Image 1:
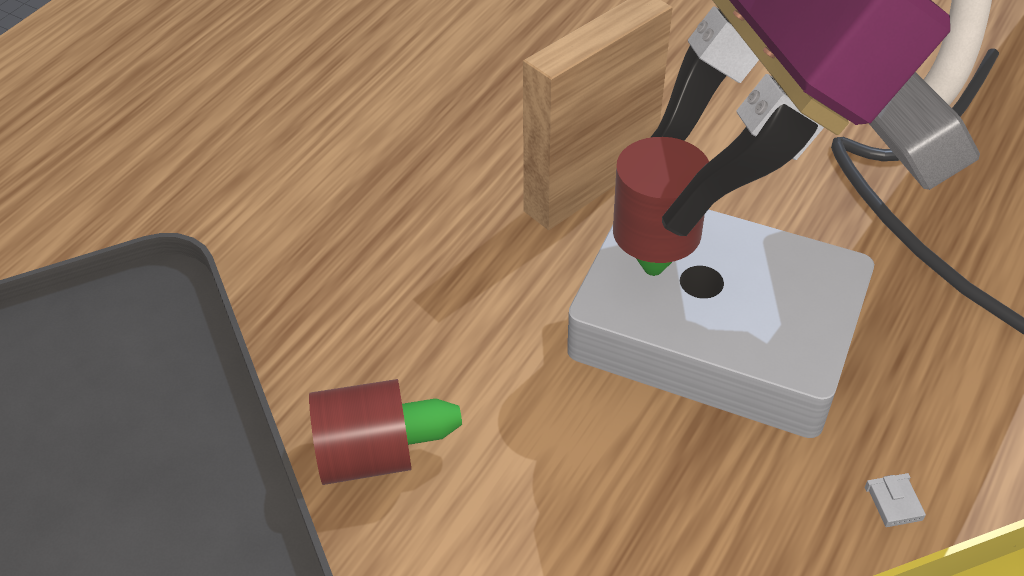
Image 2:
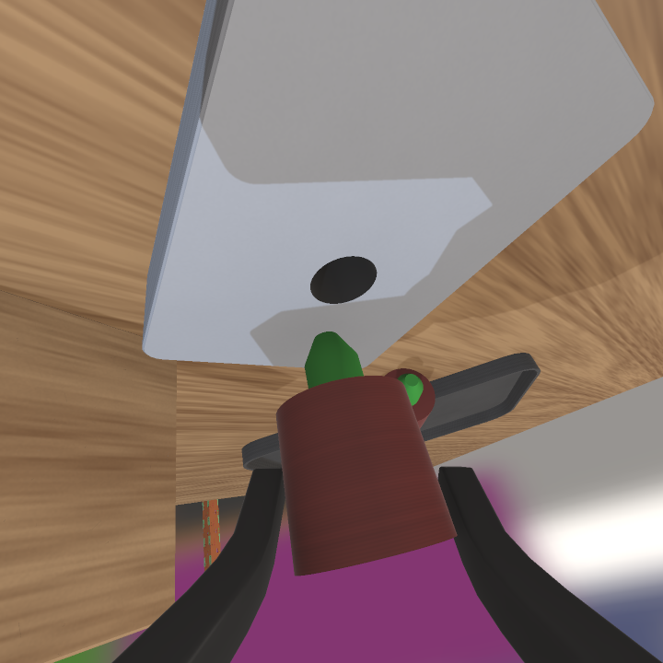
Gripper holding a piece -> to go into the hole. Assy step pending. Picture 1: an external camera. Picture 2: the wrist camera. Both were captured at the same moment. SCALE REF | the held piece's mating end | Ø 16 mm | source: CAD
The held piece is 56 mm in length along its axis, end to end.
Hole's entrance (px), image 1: (701, 281)
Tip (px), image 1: (653, 269)
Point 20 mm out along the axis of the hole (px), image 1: (707, 248)
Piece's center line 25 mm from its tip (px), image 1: (657, 225)
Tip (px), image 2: (326, 338)
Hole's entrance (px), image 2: (343, 281)
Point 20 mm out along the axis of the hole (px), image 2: (365, 345)
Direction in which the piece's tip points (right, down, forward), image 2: [-0.20, -0.83, 0.53]
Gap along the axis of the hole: 4.3 mm
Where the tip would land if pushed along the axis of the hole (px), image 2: (322, 326)
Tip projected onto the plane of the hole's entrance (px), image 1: (652, 276)

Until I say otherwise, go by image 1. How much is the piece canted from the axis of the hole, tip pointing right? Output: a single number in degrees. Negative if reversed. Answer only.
+0.8

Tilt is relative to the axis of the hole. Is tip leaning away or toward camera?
toward

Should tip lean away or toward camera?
away

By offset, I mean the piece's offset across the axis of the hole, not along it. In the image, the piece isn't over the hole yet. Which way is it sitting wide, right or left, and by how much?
Left, 20.3 mm

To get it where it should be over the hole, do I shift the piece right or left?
right
